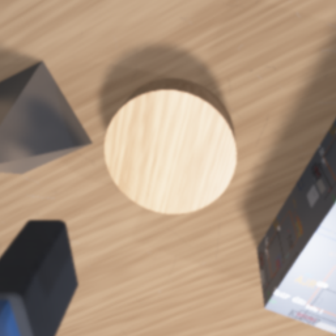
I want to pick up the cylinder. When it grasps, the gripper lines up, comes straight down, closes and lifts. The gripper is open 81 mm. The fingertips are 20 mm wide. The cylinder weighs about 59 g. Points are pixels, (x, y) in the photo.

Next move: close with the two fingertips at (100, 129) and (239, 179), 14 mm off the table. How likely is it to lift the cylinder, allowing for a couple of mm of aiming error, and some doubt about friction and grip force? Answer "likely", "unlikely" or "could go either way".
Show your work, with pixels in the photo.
Way in: clear.
The fingers overlap it by 12 mm from their tips.
Width at the pads: 67 mm
Once gripped, the pads press on it head-on.
Weight: about 59 g
Center of mass: (172, 147), 4 mm horizontally from the middle of where it's gripped
The pads can hold that.
Answer: likely
